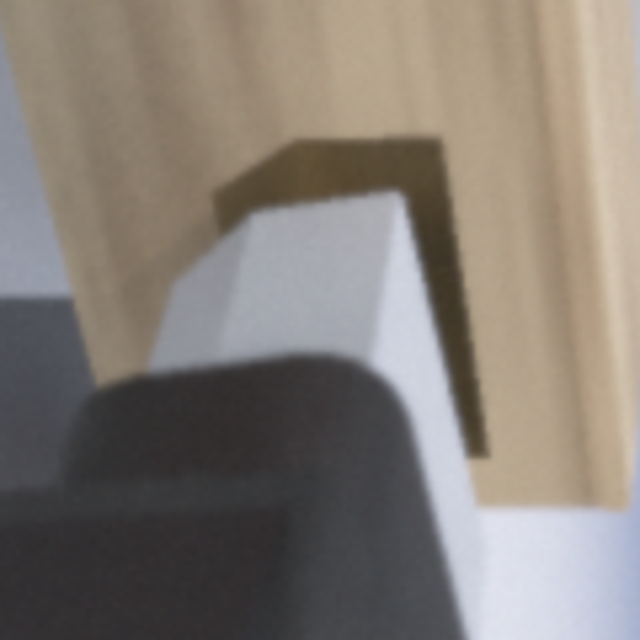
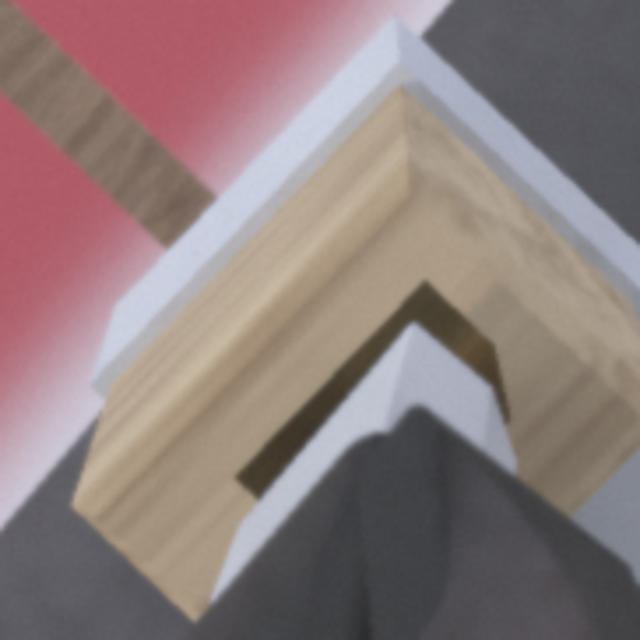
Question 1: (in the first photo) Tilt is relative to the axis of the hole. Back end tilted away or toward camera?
toward

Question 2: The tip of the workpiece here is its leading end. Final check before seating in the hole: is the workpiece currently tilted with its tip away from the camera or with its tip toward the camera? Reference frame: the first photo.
It is tilted with its tip 9° away from the camera.

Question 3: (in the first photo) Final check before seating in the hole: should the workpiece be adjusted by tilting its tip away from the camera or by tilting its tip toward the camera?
It should be adjusted by tilting its tip 9° toward the camera.

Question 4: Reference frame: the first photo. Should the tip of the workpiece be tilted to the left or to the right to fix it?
The tip should be tilted to the right.

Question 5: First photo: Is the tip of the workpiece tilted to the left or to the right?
The tip is tilted to the left.

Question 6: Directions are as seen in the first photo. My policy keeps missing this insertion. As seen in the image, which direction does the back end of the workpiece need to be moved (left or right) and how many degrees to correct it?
Left, 2 degrees

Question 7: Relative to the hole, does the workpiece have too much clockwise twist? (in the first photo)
No.
